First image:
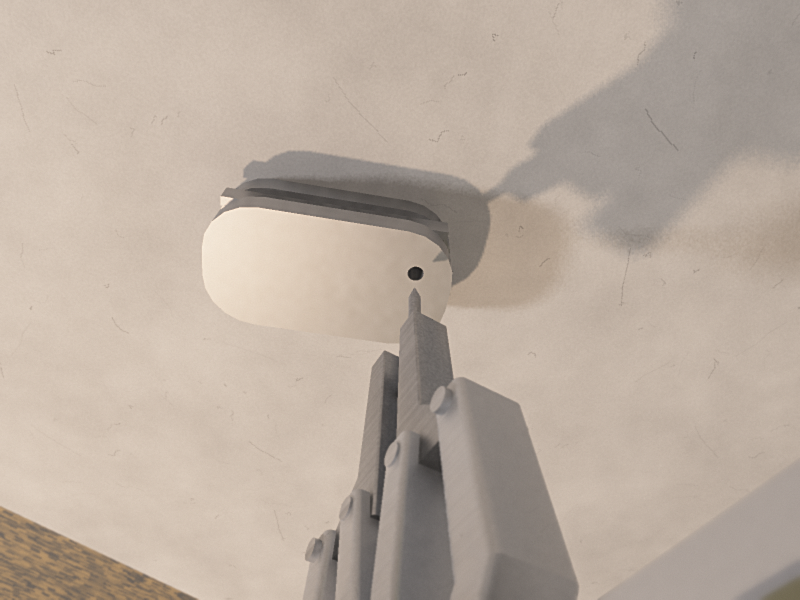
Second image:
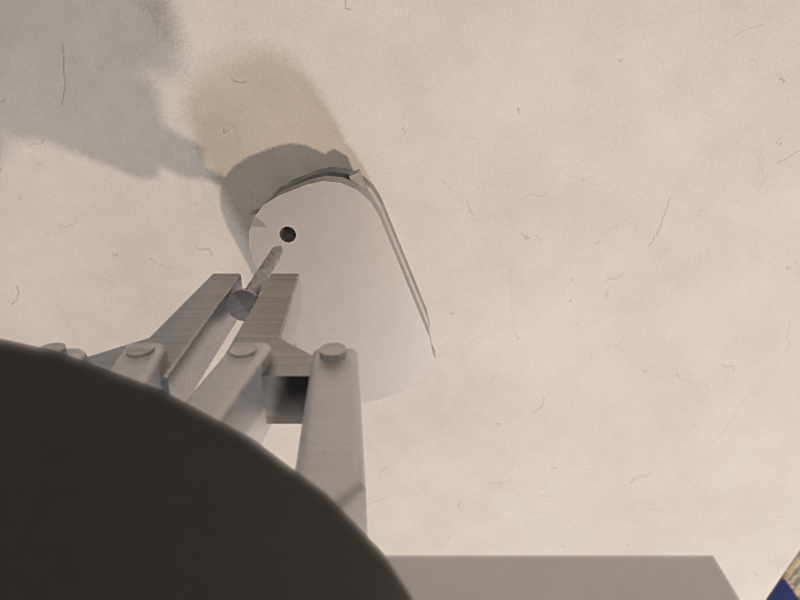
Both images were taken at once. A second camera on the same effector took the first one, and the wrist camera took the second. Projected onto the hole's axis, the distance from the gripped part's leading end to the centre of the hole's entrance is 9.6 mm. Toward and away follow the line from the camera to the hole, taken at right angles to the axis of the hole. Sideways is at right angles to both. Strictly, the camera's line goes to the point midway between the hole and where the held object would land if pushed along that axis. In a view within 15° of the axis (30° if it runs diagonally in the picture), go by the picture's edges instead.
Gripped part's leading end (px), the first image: (414, 288)
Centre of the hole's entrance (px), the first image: (415, 273)
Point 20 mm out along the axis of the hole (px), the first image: (415, 310)
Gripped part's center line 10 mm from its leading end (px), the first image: (414, 307)
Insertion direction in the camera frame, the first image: [0.02, -0.55, 0.84]
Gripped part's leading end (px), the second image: (280, 246)
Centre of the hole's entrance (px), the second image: (287, 234)
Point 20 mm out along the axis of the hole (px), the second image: (274, 256)
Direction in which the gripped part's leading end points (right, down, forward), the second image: [0.00, -0.40, 0.92]
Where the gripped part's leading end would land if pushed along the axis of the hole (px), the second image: (286, 236)
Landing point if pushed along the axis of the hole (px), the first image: (414, 271)

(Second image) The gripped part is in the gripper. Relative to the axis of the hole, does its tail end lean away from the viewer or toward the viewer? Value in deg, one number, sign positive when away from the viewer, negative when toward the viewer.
0.0

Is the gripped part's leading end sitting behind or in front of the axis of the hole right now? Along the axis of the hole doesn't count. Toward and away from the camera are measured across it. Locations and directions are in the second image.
Behind

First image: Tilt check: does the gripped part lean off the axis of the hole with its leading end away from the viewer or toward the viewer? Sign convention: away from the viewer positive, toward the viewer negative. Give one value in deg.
0.0
